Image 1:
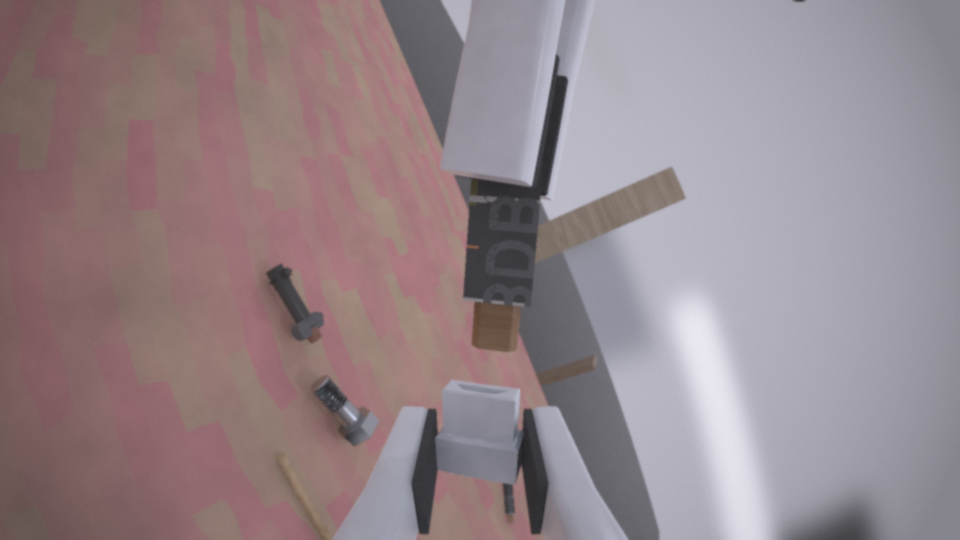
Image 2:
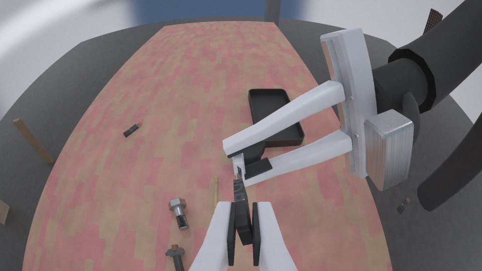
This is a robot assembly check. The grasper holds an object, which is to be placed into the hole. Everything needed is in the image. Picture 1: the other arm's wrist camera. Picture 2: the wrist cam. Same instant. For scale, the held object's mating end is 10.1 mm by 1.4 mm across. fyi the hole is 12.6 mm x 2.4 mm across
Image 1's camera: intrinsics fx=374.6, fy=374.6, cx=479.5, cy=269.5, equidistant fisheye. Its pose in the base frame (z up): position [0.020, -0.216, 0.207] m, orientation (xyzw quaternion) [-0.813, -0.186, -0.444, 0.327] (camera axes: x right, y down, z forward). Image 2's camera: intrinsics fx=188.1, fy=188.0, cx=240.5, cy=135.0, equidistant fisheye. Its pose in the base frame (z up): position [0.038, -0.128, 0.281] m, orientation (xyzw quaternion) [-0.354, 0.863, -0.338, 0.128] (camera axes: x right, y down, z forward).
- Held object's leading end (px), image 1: (493, 349)
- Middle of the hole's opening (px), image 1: (481, 389)
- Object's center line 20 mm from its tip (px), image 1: (501, 258)
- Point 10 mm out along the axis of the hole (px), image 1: (481, 348)
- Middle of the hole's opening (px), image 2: (240, 173)
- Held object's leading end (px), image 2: (239, 178)
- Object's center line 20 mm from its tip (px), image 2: (241, 196)
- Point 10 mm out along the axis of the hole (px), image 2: (241, 181)
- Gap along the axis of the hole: 9.8 mm
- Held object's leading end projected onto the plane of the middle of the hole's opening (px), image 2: (238, 170)
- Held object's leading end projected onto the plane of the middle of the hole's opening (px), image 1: (492, 389)

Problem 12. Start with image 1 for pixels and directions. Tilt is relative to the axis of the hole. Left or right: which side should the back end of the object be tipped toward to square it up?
Left

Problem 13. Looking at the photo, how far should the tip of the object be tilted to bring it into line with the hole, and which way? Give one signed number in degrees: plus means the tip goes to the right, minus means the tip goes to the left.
3°

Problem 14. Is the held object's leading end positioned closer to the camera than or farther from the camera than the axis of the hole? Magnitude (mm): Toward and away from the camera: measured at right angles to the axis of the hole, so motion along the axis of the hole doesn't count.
0.2 mm farther

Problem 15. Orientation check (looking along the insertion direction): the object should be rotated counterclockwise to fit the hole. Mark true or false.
False

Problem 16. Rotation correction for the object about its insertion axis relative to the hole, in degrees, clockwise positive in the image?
+7

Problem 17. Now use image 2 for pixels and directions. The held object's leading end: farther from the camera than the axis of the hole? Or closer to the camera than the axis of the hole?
Closer

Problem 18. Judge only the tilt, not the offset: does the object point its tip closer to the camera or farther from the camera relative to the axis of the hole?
Farther

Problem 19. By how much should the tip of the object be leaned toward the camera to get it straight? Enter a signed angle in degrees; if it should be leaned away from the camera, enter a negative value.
3°
